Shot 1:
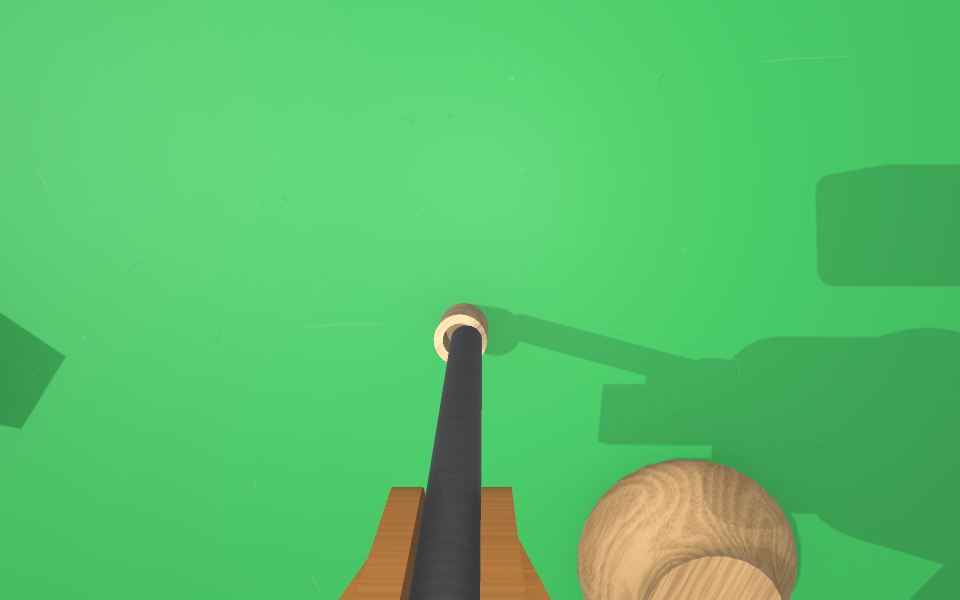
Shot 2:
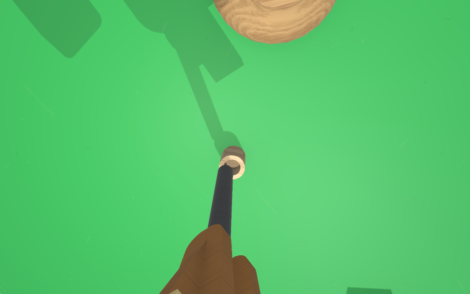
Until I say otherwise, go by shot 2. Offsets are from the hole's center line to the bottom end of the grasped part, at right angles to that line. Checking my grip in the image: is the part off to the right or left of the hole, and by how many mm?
Left, 3 mm

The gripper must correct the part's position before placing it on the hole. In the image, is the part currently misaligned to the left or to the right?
To the left

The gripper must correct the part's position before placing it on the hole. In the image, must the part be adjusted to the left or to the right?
To the right

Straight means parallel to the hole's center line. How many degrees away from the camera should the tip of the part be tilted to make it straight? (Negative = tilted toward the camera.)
-4°

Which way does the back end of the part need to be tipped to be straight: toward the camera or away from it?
The back end needs to be tipped away from the camera.

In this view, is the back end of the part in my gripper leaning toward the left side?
No

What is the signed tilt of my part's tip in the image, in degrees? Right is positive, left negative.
-2°

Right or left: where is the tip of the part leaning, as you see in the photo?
left
